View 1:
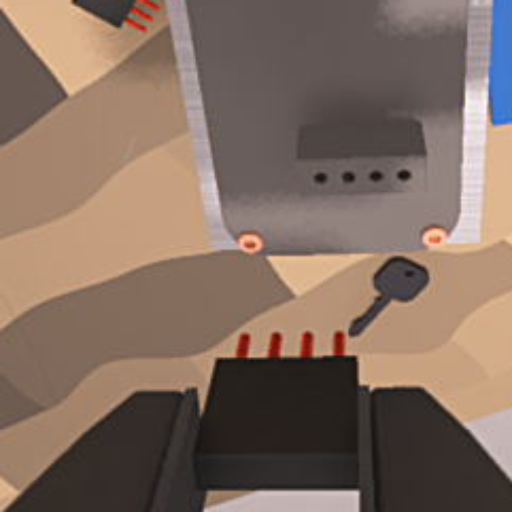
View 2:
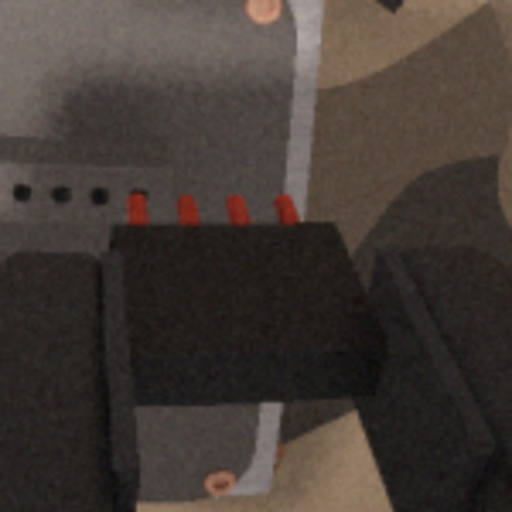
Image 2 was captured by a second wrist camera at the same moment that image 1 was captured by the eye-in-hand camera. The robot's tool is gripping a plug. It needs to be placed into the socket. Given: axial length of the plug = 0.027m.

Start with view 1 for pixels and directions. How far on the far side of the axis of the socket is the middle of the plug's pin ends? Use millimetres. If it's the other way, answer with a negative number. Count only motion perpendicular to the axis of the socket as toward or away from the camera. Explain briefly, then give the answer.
View 1: leading end at (292,336), socket at (362,177)
View 2: leading end at (210,202), socket at (80,196)
Let g be the gap along the axis, d the offset away from view 1's camera, and s the offset to the right in view 1
s ≈ -11.5 mm
In view 1 it looks 25.1 mm out along the axis: 0.61 g + 0.79 d + 0.05 s = 25.1
In view 2 it looks 1.4 mm out along the axis: 0.37 g - 0.92 d - 0.15 s = 1.4
Solving: g = 27.4 mm, d = 11.4 mm
Answer: 11.4

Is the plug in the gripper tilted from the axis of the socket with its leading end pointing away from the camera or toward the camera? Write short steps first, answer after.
If it were straight, the plug would be seen about 49° from end-on
It's seen about 38° from end-on
Its tail end leans 49 - 38 = 11° toward the camera, so its leading end points away from the camera
Answer: Away
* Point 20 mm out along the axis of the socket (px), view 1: (365,253)
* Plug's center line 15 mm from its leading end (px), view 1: (284,404)
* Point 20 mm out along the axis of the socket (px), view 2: (84,261)
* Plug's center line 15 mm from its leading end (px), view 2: (231,290)
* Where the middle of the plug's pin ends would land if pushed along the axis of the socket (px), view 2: (179,124)
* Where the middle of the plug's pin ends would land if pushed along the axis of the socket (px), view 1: (299,223)
